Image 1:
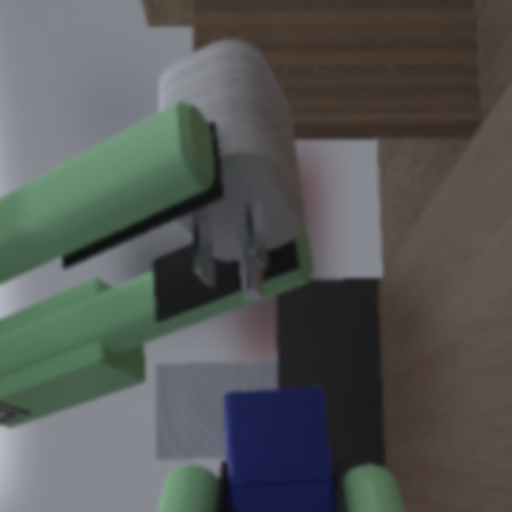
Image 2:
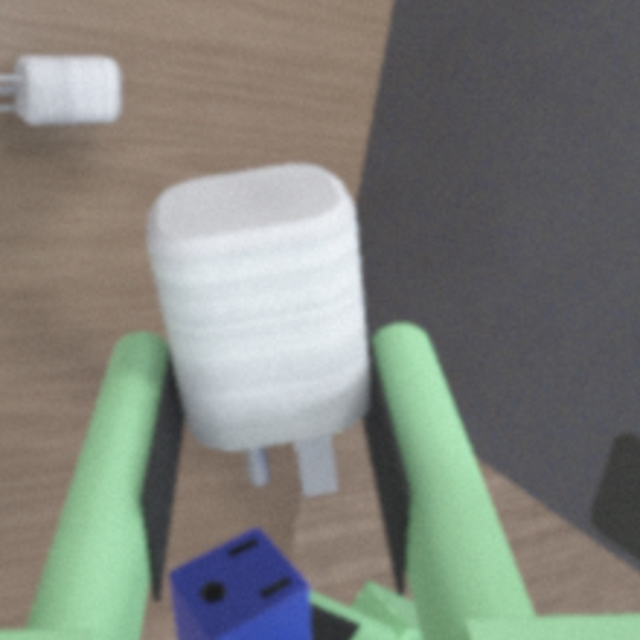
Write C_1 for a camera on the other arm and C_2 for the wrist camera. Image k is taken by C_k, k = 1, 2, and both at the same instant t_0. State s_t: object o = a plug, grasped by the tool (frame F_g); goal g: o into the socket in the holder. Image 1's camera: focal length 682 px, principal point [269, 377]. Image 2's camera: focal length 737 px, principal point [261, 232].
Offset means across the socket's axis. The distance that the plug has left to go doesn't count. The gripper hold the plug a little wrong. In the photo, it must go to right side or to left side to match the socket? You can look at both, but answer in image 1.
Right side
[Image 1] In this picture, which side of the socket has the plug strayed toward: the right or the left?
It has strayed toward the left.
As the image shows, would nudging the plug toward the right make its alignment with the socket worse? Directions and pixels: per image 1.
No
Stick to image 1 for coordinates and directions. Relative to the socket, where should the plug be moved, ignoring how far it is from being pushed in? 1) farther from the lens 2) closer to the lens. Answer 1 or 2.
1
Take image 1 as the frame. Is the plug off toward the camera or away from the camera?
toward the camera
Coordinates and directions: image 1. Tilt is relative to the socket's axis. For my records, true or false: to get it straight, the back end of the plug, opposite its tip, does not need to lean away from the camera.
True
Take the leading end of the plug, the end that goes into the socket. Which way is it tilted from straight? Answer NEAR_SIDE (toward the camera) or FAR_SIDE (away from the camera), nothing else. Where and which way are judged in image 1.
NEAR_SIDE
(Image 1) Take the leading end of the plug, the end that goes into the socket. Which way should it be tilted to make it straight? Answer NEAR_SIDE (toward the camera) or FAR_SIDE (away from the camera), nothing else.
FAR_SIDE
